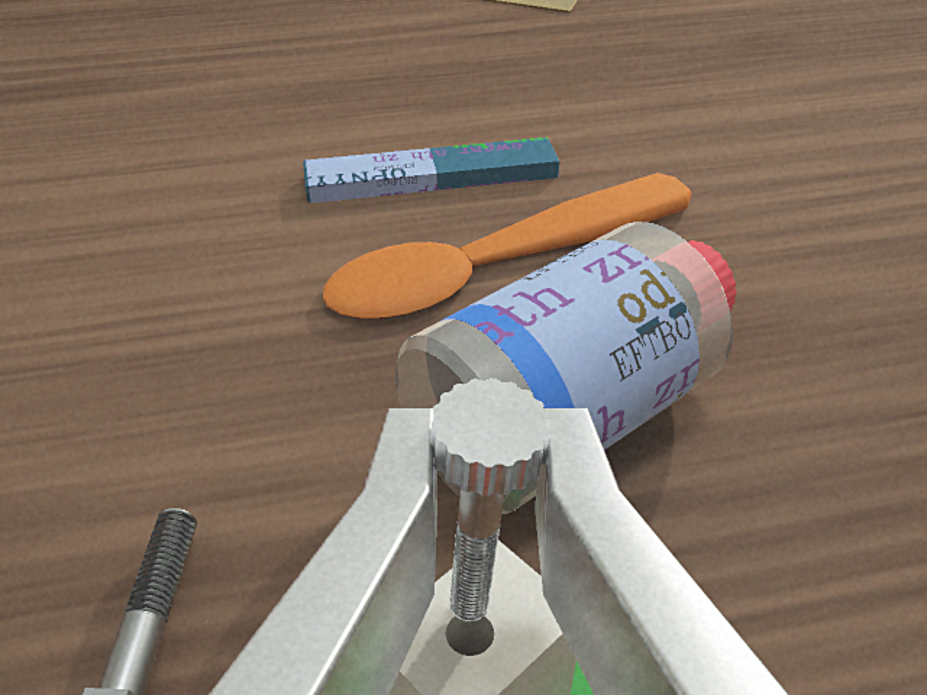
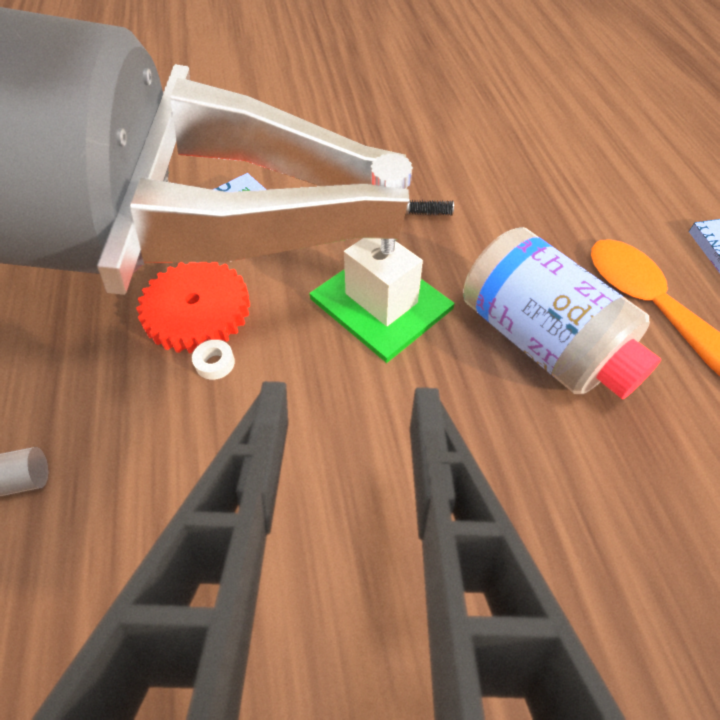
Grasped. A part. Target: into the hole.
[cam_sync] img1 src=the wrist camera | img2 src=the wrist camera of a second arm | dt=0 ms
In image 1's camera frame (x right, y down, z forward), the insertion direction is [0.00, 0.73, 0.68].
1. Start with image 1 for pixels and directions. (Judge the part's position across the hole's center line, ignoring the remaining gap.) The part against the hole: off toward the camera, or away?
away

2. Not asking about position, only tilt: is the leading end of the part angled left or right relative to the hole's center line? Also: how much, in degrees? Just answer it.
3° left

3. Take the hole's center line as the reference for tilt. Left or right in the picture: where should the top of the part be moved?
Left

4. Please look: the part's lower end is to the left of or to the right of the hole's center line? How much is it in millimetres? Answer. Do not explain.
0.2 mm left

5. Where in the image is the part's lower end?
[468, 605]

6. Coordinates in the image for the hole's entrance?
[469, 633]

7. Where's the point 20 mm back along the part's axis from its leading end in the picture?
[478, 527]

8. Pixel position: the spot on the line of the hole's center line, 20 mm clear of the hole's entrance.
[470, 557]

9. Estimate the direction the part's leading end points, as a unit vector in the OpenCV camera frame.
[-0.06, 0.73, 0.68]

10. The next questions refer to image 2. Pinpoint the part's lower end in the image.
[387, 249]

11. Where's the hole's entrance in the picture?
[379, 253]

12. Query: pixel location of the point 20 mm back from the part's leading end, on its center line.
[389, 213]

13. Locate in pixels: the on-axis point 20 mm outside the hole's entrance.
[380, 216]

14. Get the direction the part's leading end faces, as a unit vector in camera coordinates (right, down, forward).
[0.01, 0.51, 0.86]

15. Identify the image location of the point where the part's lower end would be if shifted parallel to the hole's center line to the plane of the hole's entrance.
[387, 253]

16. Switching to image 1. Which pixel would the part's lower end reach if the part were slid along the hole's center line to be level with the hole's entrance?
[468, 613]
